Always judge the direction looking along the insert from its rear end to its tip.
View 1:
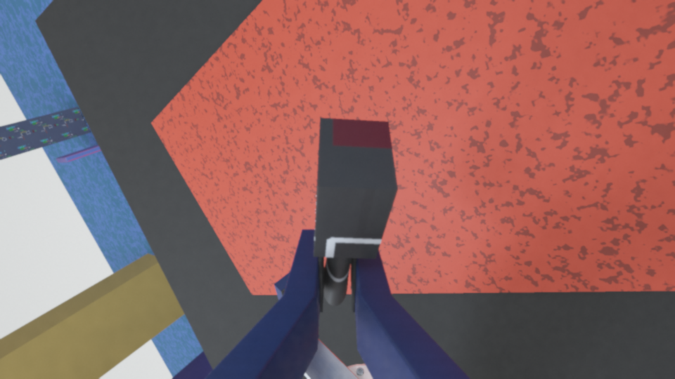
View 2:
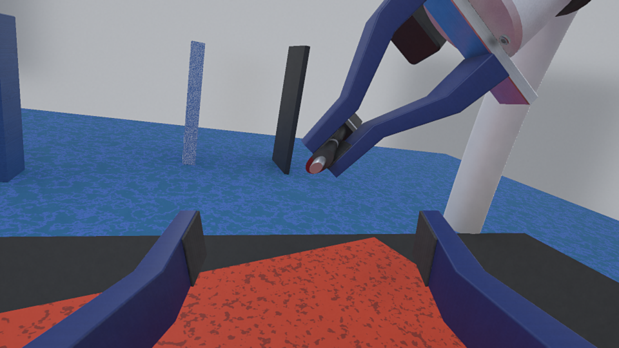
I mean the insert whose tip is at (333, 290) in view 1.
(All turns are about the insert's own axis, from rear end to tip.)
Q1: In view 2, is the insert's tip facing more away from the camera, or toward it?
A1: toward
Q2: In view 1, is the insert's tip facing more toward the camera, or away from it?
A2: away
